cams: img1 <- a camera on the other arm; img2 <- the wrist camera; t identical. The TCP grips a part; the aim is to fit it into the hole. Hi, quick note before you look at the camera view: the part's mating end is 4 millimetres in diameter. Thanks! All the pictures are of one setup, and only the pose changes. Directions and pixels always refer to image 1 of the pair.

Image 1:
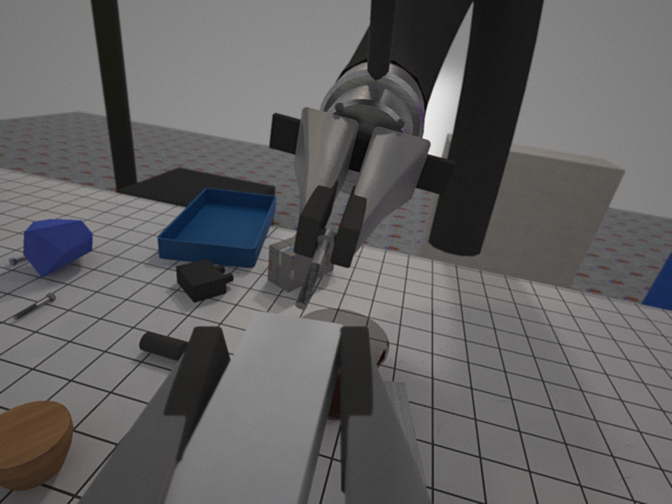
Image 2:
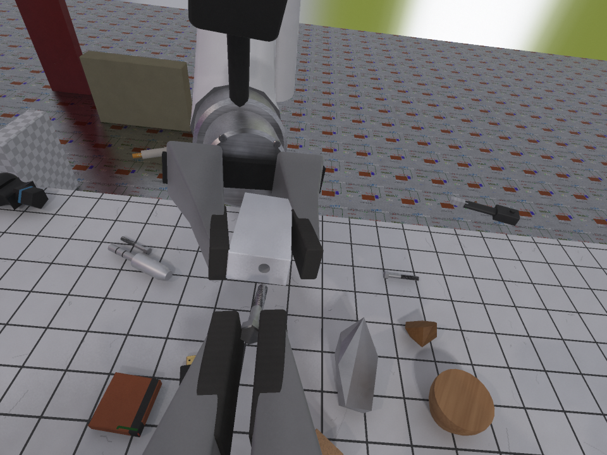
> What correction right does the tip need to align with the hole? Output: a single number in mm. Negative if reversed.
0.0
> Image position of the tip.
x=300, y=306
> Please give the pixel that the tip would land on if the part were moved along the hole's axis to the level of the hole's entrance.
x=290, y=332

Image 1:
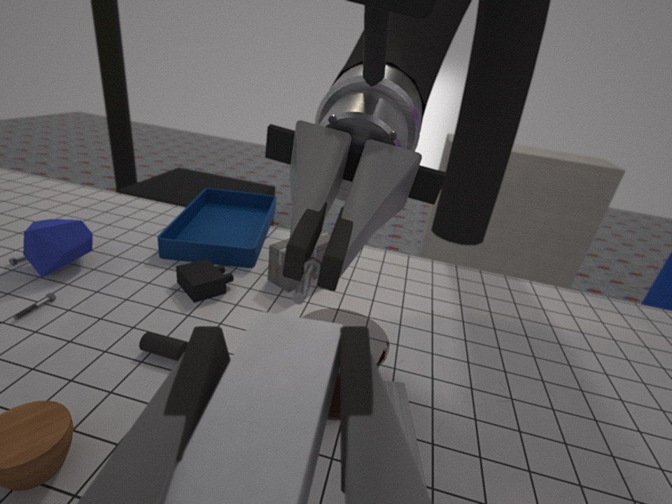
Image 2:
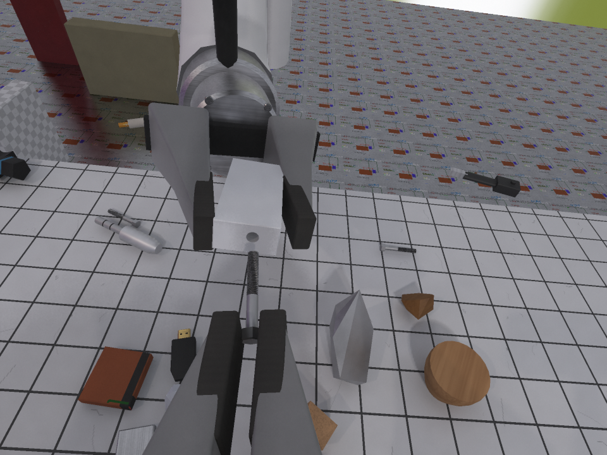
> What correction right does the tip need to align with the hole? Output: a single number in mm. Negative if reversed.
1.5
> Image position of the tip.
x=298, y=299
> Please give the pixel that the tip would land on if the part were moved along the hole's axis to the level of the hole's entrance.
x=288, y=325

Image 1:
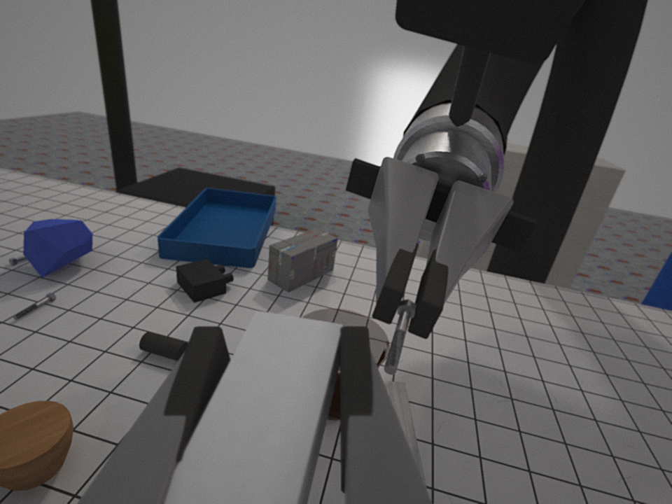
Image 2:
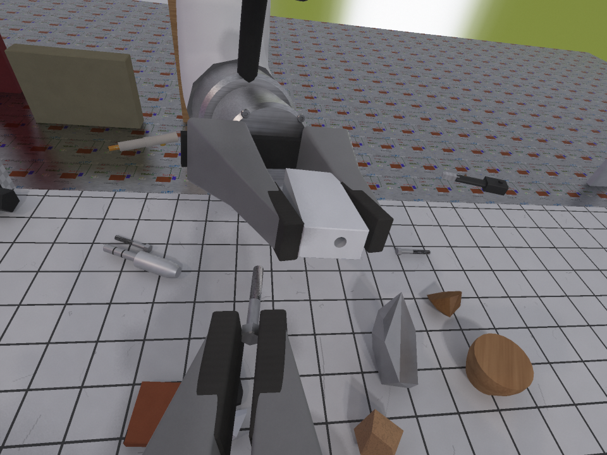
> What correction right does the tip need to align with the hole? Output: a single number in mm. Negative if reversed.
-31.5
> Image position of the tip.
x=389, y=370
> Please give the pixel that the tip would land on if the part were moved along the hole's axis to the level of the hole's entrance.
x=389, y=373
